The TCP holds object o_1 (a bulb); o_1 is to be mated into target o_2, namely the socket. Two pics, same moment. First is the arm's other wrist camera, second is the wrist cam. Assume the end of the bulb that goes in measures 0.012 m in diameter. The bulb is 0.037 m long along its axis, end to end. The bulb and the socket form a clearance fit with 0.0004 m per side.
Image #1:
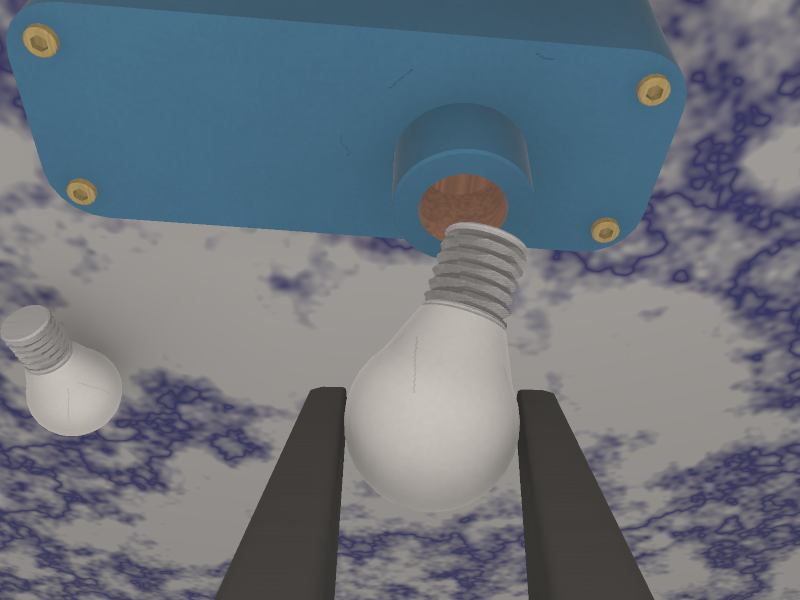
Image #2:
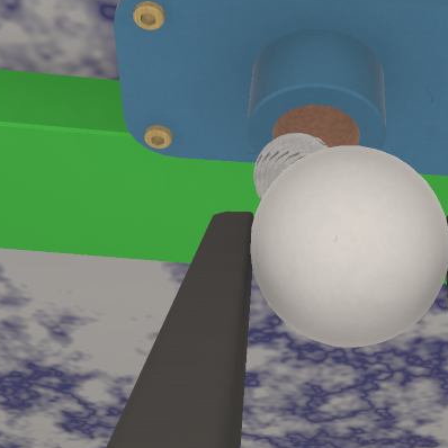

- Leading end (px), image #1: (487, 240)
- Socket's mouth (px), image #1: (463, 210)
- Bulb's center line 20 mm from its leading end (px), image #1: (444, 378)
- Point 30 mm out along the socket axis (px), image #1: (472, 374)
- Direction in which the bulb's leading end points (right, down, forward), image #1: [0.31, -0.92, 0.24]
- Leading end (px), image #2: (293, 171)
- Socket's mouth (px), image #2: (316, 136)
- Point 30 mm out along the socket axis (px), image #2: (311, 316)
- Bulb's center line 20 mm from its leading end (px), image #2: (334, 225)
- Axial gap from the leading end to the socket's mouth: 6.6 mm
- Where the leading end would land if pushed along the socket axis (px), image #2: (295, 136)
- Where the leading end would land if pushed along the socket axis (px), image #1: (484, 209)

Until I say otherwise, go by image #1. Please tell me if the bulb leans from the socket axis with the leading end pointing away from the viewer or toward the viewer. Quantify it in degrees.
28° toward

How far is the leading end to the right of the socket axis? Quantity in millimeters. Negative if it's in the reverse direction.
+3.1

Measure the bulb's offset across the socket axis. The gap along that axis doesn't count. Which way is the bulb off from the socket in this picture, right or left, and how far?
Right, 3.1 mm

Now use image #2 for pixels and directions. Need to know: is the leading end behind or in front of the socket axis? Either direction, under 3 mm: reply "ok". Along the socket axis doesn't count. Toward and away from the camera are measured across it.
ok

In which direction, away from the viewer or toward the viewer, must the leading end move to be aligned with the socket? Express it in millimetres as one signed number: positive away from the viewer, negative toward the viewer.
-0.4
